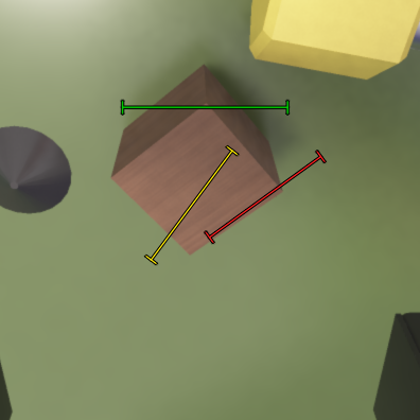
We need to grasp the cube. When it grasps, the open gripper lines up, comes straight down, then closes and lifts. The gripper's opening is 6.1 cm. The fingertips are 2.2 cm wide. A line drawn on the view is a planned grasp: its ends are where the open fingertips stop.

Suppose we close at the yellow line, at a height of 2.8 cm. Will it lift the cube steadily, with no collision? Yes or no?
No
